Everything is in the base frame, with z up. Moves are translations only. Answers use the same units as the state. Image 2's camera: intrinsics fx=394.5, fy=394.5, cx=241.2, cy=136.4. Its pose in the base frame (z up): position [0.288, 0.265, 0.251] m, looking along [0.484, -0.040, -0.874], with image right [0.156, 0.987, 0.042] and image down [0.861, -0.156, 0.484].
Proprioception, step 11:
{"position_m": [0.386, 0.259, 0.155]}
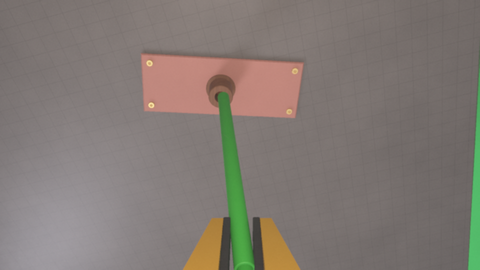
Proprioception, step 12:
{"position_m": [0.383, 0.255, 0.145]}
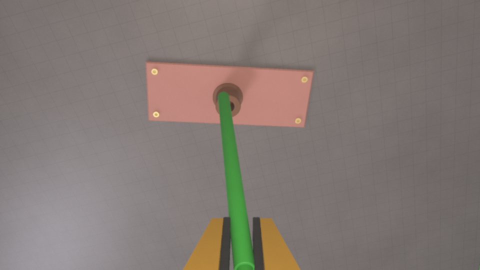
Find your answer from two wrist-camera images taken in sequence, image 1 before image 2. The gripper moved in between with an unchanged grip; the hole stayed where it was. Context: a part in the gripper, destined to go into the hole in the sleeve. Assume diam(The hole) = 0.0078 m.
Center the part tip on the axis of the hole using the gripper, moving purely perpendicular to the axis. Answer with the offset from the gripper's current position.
[0.008, 0.002, 0.000]
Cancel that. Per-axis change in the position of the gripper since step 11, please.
[-0.003, -0.004, -0.010]
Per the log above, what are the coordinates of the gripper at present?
[0.383, 0.255, 0.145]
